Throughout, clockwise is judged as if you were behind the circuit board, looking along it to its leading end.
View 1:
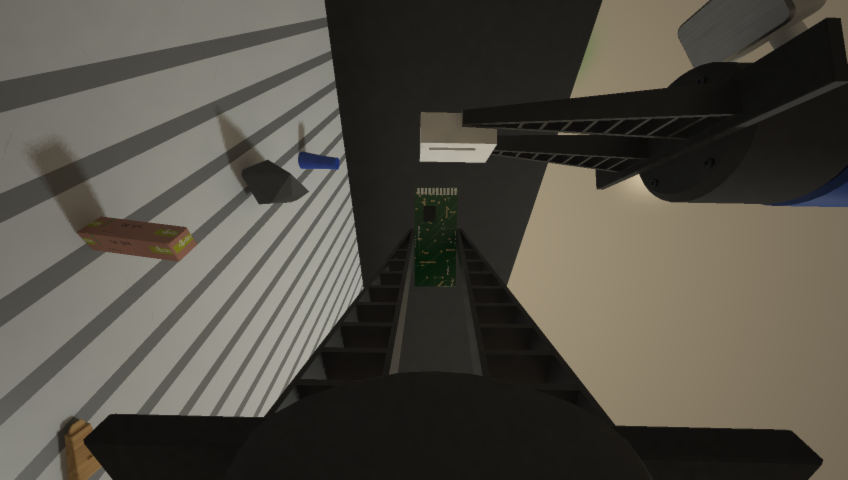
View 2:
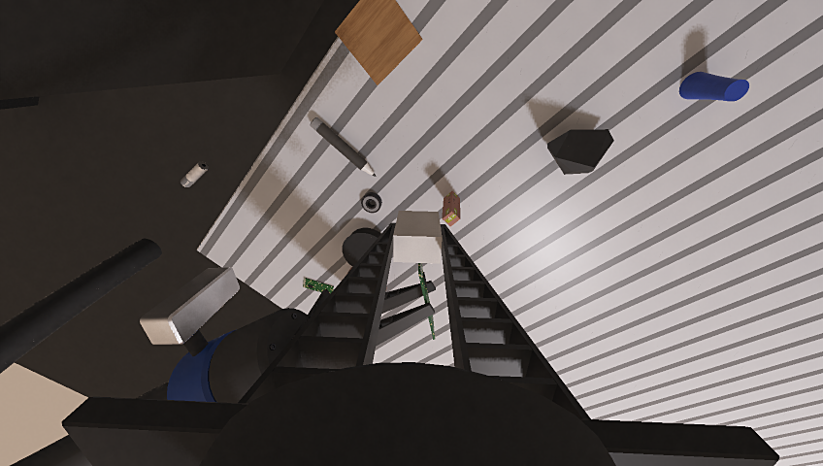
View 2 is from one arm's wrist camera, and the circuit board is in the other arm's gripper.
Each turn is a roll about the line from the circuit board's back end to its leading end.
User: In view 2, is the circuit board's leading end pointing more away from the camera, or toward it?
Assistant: Toward
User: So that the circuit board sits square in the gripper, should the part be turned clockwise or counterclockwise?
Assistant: Counterclockwise
